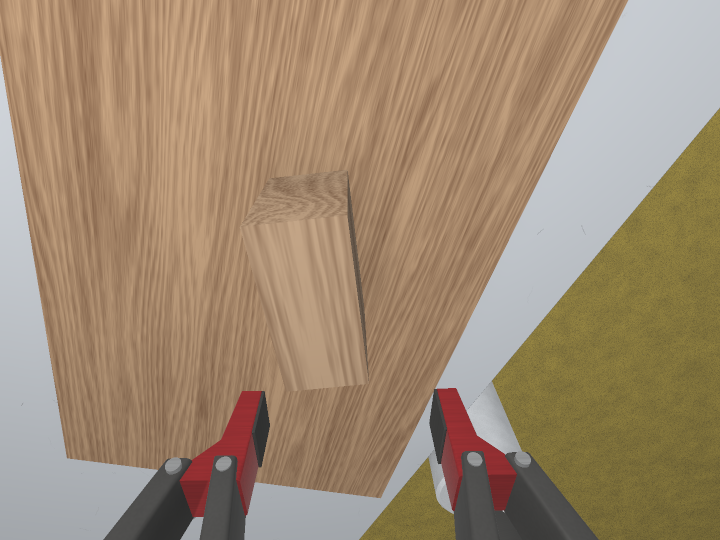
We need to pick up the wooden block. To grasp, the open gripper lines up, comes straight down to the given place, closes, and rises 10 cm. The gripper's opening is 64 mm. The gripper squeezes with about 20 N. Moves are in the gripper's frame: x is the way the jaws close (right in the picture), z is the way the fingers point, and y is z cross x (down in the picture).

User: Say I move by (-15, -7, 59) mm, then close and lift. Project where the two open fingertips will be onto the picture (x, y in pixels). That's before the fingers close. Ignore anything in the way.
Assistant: (257, 305) and (381, 305)

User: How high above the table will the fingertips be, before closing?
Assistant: 60 mm

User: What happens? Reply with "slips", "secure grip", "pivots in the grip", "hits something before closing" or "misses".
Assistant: secure grip

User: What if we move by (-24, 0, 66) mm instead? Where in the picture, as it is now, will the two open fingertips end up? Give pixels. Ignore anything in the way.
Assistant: (245, 309) and (365, 308)

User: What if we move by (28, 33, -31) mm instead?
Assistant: (339, 538) and (513, 534)

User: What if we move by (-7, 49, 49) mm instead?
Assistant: (280, 398) and (394, 396)
